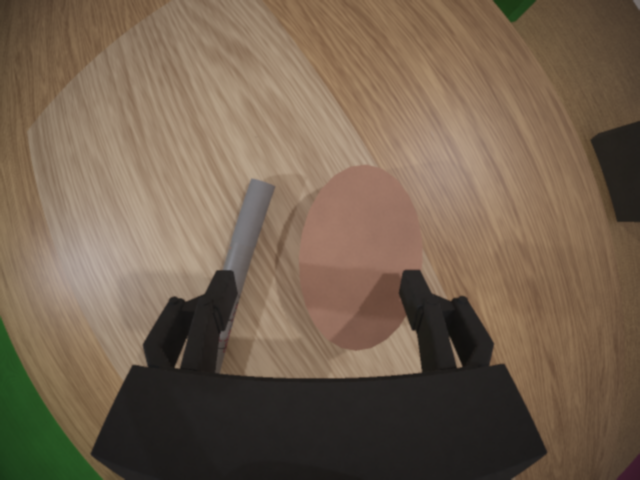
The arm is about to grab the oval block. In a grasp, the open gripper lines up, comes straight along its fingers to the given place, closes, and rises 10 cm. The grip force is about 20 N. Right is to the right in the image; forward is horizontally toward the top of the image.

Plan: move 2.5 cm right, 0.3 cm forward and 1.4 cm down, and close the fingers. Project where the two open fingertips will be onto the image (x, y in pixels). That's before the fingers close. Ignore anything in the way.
(287, 272) and (434, 270)

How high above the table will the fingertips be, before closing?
3.2 cm

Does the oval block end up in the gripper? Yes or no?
Yes
